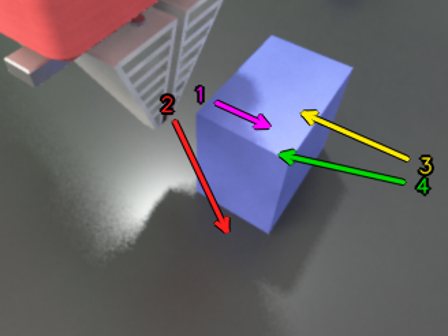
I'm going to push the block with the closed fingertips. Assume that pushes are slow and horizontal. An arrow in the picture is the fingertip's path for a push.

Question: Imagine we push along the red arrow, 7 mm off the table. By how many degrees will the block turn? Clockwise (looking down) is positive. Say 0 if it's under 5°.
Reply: -29
